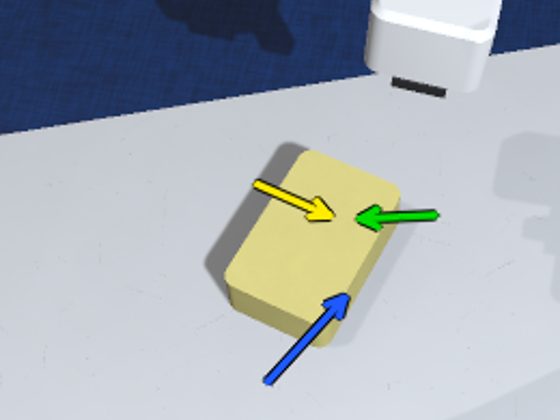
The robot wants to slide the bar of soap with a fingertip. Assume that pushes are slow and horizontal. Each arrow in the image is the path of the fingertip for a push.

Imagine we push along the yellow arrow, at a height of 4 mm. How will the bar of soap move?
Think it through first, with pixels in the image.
The push goes from [256, 184] to [328, 215].
In the image, it goes mostly right.
The center of mass is at [315, 246]. Projected to the push's height, it's at [315, 255].
The push's line passes above the center of mass.
Pushing right, above the center of mass, turns it clockwise.
Answer: It slides, and turns clockwise by about 30° (seen from above).
